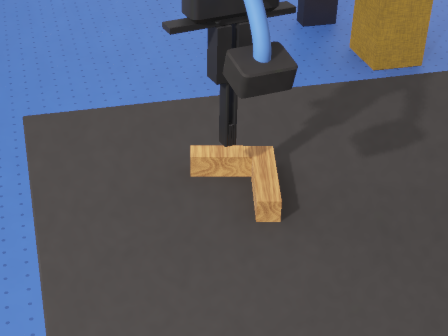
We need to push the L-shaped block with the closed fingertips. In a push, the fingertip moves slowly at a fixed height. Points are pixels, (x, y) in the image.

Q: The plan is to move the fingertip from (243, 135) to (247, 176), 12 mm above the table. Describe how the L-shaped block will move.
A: It slides along with almost no turn.
